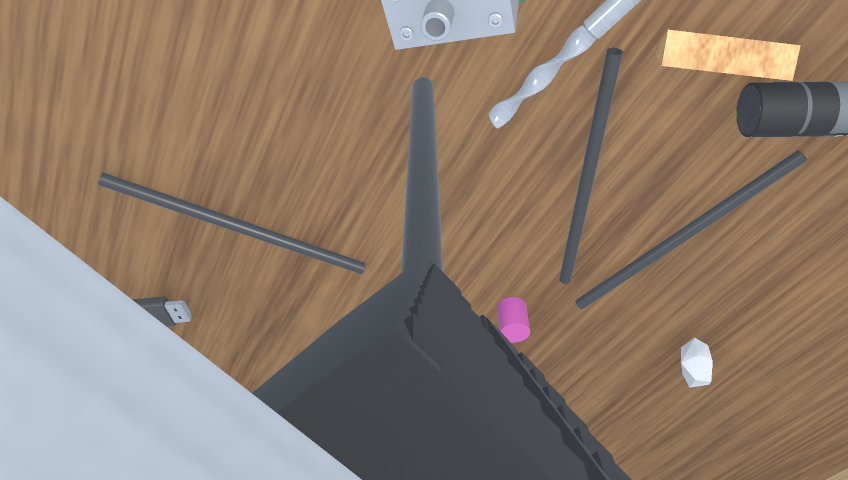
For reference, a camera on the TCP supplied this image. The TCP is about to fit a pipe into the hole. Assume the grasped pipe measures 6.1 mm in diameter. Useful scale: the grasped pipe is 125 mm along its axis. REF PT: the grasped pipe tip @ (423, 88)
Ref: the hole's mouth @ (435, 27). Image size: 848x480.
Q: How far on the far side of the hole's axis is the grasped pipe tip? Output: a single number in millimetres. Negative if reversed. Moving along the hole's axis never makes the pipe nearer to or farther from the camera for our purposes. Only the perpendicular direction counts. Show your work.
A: Leading end at (423, 88), hole at (435, 27)
Gap along the axis ≈ 31.2 mm
Pushed straight in, it lands at (438, 34)
Its miss has a component of 5.8 px away from the camera
Scale that way ≈ 2.93 px/mm
Offset = 5.8 / 2.93 = 2.0 mm
=> 2.0
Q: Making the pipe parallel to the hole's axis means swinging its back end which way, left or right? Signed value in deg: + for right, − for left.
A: -4
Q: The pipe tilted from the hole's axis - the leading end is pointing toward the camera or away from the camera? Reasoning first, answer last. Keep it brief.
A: If it were straight, the pipe would be seen about 33° from end-on
It's seen about 15° from end-on
Its back end leans 33 - 15 = 18° toward the camera, so its leading end points away from the camera
=> away
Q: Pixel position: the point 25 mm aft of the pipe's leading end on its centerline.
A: (422, 114)
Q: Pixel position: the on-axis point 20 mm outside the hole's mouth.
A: (425, 60)
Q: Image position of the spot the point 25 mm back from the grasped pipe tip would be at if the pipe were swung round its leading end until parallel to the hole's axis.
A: (407, 141)
